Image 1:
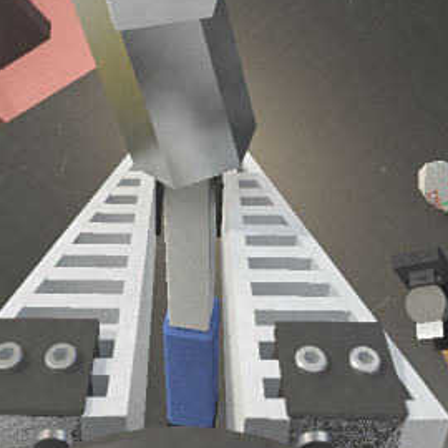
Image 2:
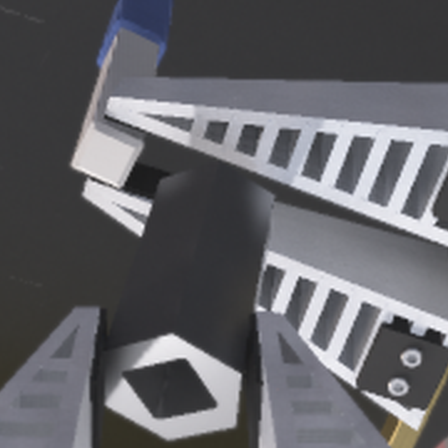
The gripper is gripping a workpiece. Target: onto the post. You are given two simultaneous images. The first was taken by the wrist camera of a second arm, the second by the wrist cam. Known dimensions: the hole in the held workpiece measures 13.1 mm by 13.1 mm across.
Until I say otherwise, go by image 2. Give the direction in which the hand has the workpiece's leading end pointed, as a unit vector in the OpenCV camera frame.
[0.18, -0.62, 0.76]

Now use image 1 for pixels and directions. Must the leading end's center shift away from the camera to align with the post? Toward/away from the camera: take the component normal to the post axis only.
yes

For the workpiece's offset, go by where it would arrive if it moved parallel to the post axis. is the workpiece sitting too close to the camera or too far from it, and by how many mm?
too close to the camera, 24.8 mm

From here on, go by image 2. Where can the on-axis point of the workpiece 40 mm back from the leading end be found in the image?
(180, 349)

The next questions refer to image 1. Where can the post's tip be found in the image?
(189, 133)

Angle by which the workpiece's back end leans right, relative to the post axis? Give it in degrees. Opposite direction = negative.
-14

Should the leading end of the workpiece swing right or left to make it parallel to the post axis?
left

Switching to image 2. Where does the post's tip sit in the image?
(106, 157)

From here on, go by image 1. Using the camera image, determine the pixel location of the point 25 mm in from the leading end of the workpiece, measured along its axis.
(164, 46)

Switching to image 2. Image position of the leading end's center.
(215, 212)

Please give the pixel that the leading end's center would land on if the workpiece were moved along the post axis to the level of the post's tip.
(215, 179)

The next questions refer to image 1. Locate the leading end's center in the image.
(196, 147)

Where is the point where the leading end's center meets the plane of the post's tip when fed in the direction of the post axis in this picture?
(196, 202)

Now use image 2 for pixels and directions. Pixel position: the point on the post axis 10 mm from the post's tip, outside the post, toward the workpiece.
(102, 175)

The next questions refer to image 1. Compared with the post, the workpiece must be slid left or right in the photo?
Left

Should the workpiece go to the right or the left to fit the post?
It should go to the left.

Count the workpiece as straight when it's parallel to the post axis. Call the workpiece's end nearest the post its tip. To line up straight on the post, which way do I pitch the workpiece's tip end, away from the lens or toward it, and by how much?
Away from the lens, 5°

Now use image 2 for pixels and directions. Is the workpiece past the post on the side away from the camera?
Yes

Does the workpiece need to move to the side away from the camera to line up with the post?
No
